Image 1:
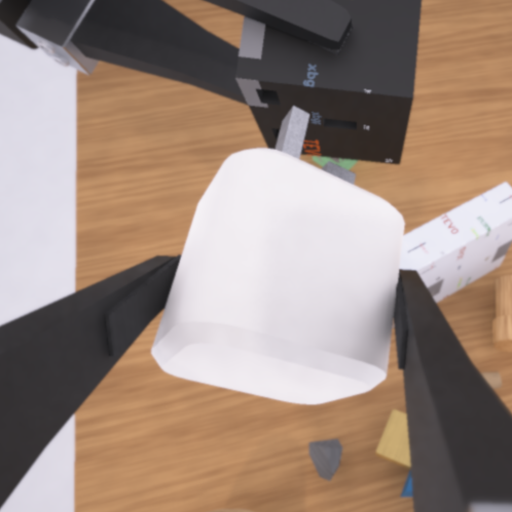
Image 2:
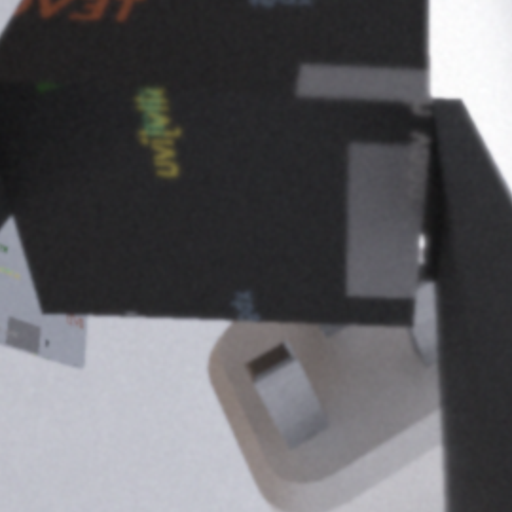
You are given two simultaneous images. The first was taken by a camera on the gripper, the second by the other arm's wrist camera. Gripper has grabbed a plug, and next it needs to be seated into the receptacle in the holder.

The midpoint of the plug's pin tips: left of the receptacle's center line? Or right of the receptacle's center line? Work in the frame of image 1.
Right
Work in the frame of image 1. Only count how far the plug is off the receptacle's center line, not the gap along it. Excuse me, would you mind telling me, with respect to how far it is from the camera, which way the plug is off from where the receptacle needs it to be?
Too near the camera
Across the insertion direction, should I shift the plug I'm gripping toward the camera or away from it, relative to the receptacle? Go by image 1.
I should shift it away from the camera.
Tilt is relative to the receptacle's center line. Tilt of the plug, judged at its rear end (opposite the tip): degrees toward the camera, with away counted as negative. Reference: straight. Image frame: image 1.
16°
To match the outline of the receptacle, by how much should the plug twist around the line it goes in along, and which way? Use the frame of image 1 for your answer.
Anticlockwise, 29°.
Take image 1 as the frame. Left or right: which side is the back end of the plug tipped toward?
Left
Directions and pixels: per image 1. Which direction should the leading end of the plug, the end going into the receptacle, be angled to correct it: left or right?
left
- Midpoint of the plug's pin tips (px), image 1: (313, 157)
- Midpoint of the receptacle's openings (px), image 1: (311, 121)
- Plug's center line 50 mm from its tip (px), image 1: (271, 344)
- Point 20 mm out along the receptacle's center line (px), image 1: (303, 193)
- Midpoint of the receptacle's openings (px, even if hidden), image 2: (273, 227)
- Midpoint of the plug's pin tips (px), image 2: (316, 277)
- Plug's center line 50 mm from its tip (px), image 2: (403, 475)
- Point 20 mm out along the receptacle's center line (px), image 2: (279, 323)
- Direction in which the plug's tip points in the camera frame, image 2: [-0.23, -0.78, -0.58]
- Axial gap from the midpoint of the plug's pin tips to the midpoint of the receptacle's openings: 12 mm
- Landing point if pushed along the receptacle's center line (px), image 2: (315, 217)
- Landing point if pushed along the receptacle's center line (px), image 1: (318, 112)
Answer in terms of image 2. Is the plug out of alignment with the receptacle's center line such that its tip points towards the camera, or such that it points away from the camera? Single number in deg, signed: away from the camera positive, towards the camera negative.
+5
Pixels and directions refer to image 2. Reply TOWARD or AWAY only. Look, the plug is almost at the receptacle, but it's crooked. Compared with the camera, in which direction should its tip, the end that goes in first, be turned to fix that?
TOWARD
